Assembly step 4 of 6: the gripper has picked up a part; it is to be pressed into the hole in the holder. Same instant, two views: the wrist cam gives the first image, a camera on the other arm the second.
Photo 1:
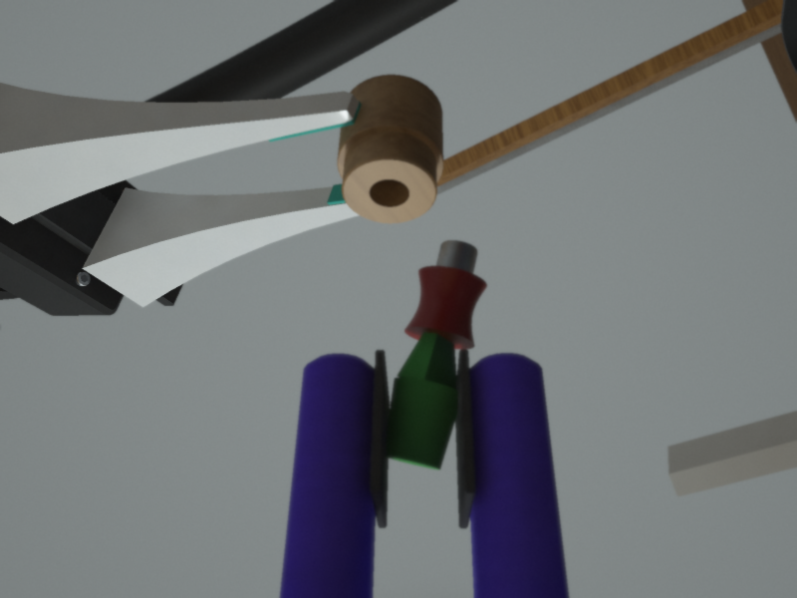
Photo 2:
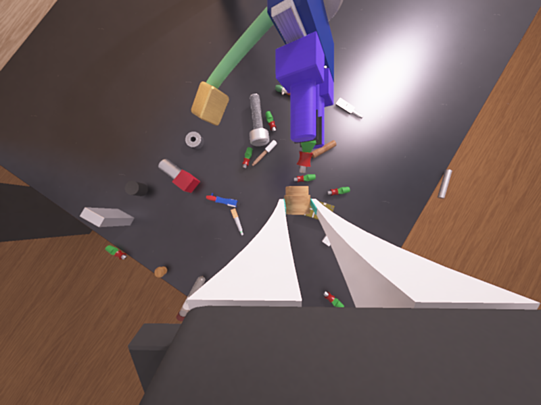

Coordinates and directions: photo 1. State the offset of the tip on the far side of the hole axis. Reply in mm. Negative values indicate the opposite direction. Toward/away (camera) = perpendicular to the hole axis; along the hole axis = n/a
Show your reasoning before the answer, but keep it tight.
Photo 1: tip at [459, 247], hole at [389, 193]
Photo 2: tip at [302, 172], hole at [297, 186]
Let g be the gap along the axis, d the offset away from photo 1's camera, and s the offset to the right in photo 1
s ≈ 14.3 mm
In photo 1 it looks 9.9 mm out along the axis: 0.73 g + 0.68 d - 0.05 s = 9.9
In photo 2 it looks 4.9 mm across the axis (right is positive): 0.93 d + 0.36 s = 4.9
Solving: g = 14.8 mm, d = -0.3 mm
Final answer: -0.3
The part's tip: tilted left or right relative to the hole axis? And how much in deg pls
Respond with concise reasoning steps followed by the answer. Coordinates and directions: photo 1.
Tip at [459, 247]
30 mm back along its center line: [426, 395]
If it were straight, that would be at [464, 384]
The difference has a component of 36.6 px left
At about 5.61 px/mm, that's 36.6 / 5.61 = 6.5 mm
Its back end leans asin(6.5 / 30) = 13° that way, so its tip points right
Final answer: Right, 13°
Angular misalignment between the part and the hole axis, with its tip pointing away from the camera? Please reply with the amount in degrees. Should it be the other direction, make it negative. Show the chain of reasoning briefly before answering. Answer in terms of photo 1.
If it were straight, the part would be seen about 52° from end-on
It's seen about 69° from end-on
Its back end leans 69 - 52 = 17° farther from the camera, so its tip points closer to the camera
Final answer: -17
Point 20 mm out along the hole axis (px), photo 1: [386, 270]
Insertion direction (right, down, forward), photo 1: [0.03, -0.84, 0.55]
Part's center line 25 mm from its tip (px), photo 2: [307, 145]
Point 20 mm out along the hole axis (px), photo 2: [296, 164]
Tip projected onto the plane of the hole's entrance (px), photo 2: [302, 187]
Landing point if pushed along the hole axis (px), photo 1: [457, 192]
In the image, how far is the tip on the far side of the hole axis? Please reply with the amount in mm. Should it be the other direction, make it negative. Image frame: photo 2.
13.5
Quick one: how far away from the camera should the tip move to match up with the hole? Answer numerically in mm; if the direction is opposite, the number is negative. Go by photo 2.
-13.5
